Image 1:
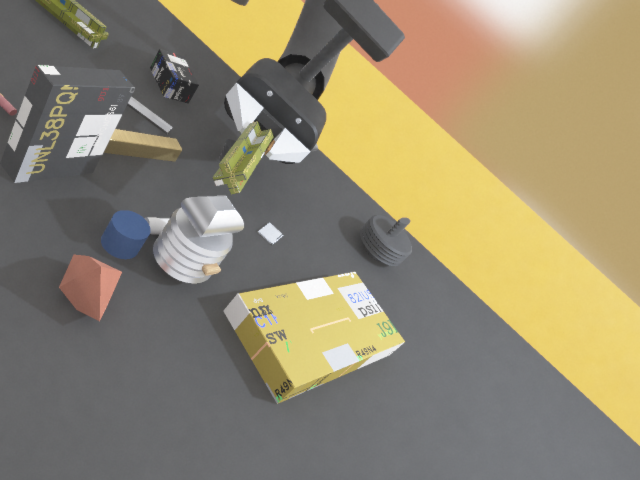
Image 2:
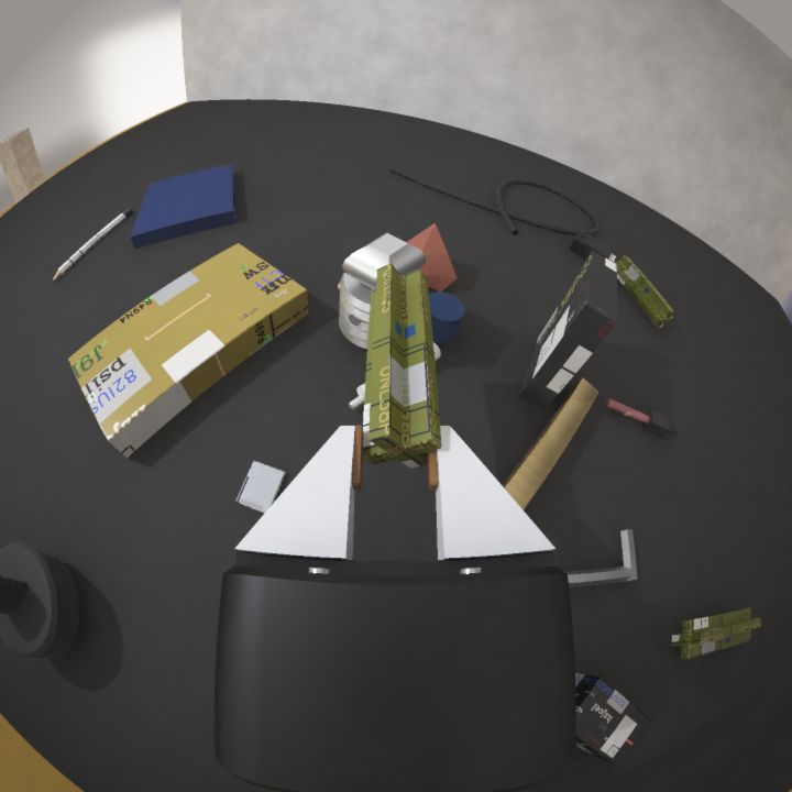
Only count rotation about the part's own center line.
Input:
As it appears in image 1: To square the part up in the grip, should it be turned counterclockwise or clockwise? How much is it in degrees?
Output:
31° counterclockwise

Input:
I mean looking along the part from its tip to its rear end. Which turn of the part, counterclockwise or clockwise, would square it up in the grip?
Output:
Counterclockwise

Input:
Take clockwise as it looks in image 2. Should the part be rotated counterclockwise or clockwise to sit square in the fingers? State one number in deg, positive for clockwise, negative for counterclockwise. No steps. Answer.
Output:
31
